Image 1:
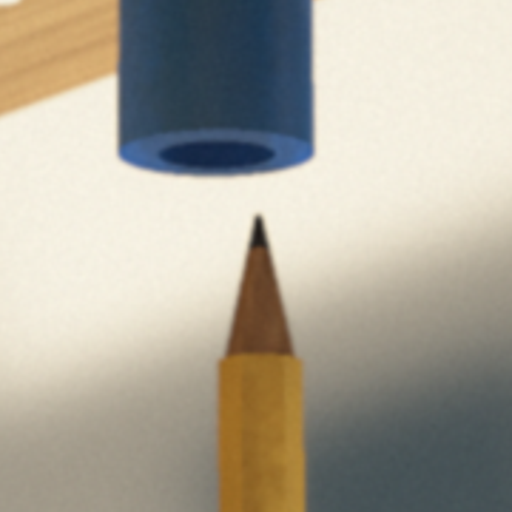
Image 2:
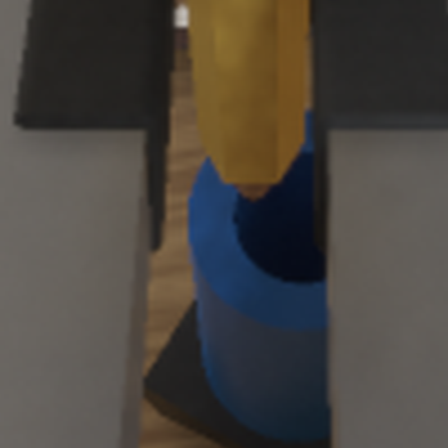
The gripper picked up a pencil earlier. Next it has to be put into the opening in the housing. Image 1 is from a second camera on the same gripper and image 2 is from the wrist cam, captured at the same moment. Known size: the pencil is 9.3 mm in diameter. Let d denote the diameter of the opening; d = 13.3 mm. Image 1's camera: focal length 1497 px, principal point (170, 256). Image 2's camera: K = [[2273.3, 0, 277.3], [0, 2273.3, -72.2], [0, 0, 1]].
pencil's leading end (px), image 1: (258, 214)
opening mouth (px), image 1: (216, 155)
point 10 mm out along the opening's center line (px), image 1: (216, 242)
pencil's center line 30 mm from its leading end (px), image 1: (261, 486)
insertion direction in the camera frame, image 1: [0.00, -0.98, 0.17]
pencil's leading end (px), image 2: (253, 197)
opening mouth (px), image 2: (302, 217)
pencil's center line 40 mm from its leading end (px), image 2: (248, 38)
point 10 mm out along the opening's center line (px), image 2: (303, 184)
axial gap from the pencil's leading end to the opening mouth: 6.9 mm
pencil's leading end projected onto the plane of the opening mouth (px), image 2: (254, 219)
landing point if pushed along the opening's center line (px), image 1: (257, 154)
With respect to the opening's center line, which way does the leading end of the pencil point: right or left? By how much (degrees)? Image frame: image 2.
0 degrees
